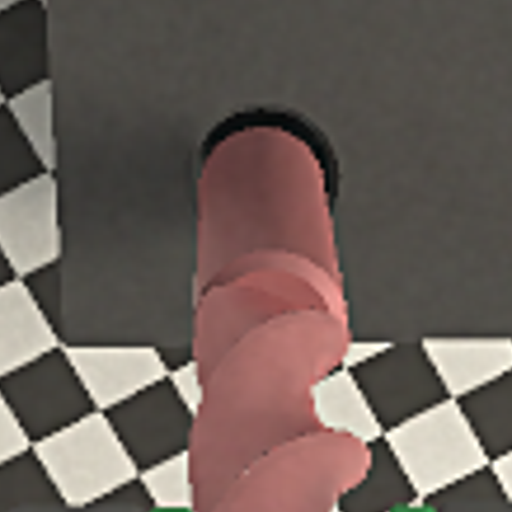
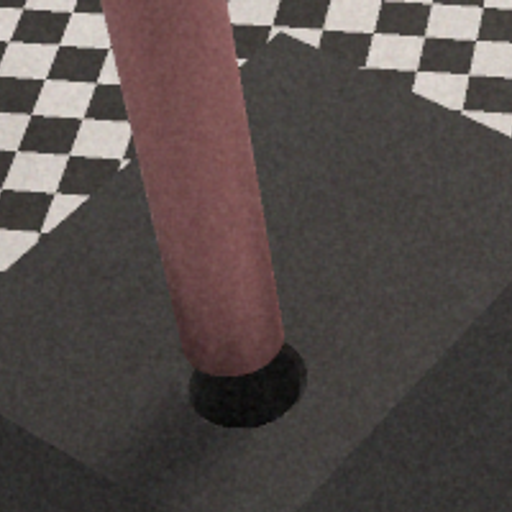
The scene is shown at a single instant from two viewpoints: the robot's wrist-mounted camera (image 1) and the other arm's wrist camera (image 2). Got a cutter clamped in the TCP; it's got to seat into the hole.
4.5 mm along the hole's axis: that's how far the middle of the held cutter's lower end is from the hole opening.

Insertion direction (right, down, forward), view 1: [-0.02, -0.32, 0.95]
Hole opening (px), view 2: (244, 380)
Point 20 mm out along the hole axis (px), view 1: (257, 244)
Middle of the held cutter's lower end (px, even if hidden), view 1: (261, 185)
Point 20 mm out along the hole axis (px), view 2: (217, 235)
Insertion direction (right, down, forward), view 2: [0.03, 0.56, 0.83]
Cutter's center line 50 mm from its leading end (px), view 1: (271, 345)
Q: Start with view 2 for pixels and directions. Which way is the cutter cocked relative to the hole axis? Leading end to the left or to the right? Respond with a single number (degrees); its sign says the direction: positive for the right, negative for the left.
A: 1
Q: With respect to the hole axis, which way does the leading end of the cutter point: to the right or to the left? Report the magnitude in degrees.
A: Right, 1 deg
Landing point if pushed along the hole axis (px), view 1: (262, 171)
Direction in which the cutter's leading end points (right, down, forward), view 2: [0.05, 0.60, 0.80]
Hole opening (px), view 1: (262, 178)
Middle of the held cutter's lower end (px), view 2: (234, 347)
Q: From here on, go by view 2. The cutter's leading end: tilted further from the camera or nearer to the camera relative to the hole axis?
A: Nearer
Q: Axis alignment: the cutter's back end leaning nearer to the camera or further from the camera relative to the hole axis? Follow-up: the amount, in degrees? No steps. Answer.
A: Further, 3 deg
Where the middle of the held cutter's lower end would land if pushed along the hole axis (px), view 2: (240, 378)
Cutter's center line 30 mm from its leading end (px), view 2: (183, 93)
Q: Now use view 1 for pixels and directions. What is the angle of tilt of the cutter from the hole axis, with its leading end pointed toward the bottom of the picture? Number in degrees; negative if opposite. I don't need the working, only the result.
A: 3
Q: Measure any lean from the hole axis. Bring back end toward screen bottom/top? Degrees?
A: Toward screen bottom, 3°
